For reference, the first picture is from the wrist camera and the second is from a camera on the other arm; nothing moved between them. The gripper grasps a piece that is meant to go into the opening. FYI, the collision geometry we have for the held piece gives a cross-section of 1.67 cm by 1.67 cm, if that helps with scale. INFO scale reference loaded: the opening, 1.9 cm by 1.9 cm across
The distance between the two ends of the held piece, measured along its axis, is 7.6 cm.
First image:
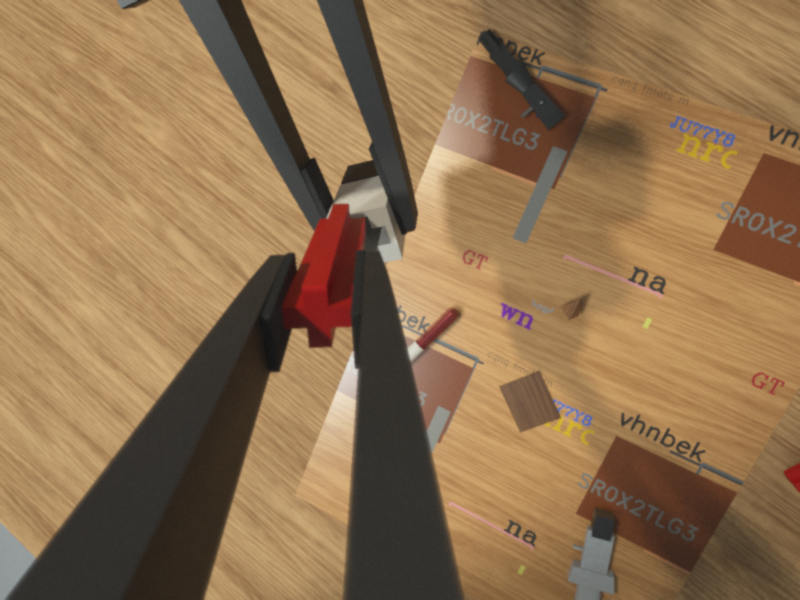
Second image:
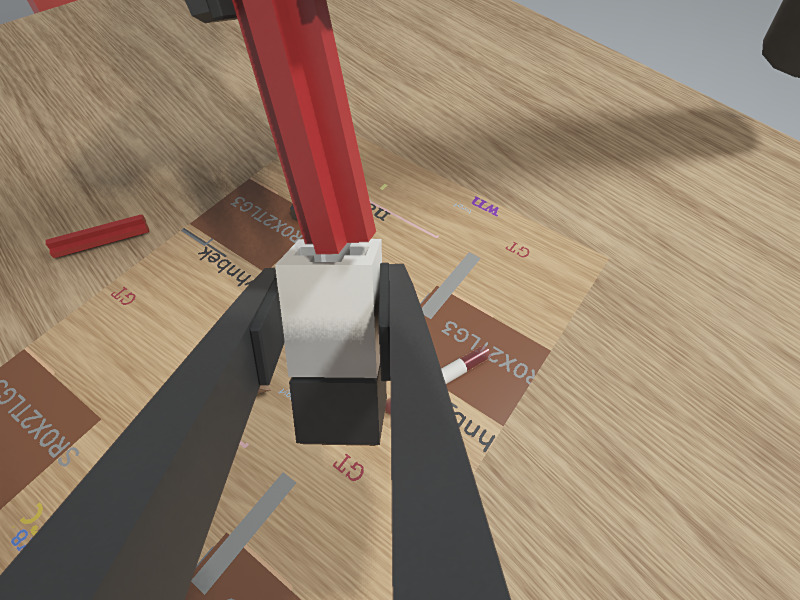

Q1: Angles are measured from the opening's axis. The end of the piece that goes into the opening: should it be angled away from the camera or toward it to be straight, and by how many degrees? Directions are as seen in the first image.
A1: Toward the camera, 13°

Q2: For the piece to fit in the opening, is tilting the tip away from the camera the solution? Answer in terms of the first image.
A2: No

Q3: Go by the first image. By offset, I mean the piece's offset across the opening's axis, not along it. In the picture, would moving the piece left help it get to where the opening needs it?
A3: No

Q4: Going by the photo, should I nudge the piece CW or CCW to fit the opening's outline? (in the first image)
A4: Nudge it 14° CCW.

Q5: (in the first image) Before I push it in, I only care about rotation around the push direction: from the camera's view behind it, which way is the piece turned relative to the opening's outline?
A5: Clockwise

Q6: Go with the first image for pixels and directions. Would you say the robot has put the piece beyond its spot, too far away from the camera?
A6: No

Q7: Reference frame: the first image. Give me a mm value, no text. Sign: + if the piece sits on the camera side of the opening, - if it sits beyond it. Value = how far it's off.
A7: 7

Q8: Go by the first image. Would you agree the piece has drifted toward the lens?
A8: Yes

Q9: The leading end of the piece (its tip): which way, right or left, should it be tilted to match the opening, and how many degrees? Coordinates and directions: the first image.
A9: Right, 2°

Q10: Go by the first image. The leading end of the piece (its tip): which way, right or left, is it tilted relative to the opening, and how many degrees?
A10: Left, 2°
